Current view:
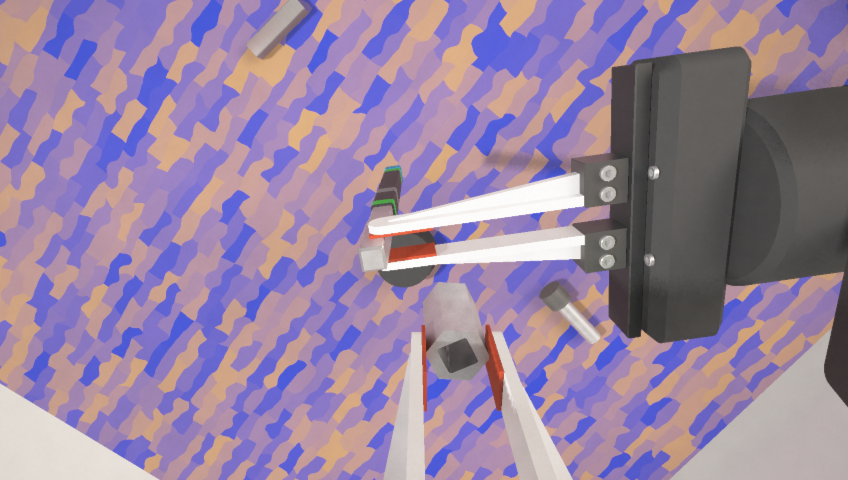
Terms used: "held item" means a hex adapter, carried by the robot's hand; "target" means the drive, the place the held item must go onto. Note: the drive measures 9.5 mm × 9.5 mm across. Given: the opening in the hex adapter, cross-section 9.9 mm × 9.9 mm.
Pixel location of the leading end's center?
(449, 303)
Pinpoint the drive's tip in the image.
(372, 260)
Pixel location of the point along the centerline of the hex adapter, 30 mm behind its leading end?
(456, 348)
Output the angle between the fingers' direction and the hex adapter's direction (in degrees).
1°
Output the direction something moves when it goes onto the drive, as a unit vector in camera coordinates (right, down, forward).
[-0.02, -0.34, 0.94]
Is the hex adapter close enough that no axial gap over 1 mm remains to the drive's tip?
yes
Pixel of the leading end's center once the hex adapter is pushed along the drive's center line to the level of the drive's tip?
(449, 302)
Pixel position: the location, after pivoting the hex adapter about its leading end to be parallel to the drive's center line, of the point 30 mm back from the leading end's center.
(456, 348)
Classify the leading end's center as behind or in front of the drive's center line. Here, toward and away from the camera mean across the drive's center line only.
behind
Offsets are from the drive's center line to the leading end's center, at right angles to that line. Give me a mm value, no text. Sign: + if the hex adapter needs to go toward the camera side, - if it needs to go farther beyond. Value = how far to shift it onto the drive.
16.9
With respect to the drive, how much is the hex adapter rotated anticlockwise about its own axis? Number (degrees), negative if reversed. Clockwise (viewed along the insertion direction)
18
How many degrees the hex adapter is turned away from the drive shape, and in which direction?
18° counterclockwise
